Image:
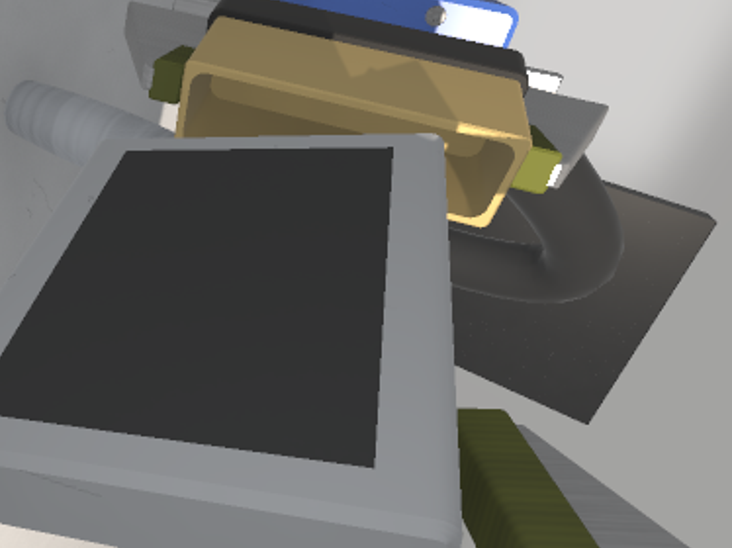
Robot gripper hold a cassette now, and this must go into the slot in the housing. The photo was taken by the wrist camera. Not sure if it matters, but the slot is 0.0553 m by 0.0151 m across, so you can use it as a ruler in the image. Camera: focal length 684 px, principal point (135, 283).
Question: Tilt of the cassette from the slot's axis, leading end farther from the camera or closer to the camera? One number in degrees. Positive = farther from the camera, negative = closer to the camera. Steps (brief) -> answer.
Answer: If it were straight, the cassette would be seen about 32° from end-on
It's seen about 32° from end-on
Its tail end leans 32 - 32 = 0°
Answer: 0

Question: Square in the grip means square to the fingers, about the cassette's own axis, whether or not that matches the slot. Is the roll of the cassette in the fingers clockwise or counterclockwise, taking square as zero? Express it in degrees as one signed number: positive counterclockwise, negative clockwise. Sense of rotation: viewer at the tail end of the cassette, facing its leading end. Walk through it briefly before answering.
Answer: Across its leading end, its midline runs from (112, 171) to (432, 170)
Square in the fingers, that would run from (109, 149) to (427, 194)
So it's rolled about 9° counterclockwise
Answer: 9

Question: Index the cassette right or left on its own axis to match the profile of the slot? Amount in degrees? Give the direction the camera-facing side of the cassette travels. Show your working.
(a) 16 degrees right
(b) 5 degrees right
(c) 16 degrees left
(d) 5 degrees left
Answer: Across its leading end, its midline runs from (112, 171) to (432, 170)
Matched to the slot, that would run from (109, 134) to (421, 210)
So it's rolled about 16° left
Answer: a

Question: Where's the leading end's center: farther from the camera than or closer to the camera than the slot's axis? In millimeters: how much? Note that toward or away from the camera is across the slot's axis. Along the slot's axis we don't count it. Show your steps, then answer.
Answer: Leading end at (259, 170), slot at (336, 145)
Gap along the axis ≈ 15.5 mm
Pushed straight in, it lands at (275, 127)
Its miss has a component of 3.4 px closer to the camera
Scale that way ≈ 5.18 px/mm
Offset = 3.4 / 5.18 = 0.7 mm
Answer: closer, 0.7 mm

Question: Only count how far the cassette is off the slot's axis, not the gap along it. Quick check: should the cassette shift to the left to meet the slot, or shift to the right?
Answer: It should shift to the right.

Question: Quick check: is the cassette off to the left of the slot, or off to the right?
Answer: It's off to the left.

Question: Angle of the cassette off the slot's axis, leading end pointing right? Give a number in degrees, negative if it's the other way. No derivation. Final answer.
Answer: -1

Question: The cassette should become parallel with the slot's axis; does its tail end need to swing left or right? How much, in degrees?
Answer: left, 1 degree

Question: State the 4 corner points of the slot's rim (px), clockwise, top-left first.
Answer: (192, 69), (521, 146), (480, 221), (180, 144)

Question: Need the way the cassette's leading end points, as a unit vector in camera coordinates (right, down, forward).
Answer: [0.30, -0.64, 0.71]
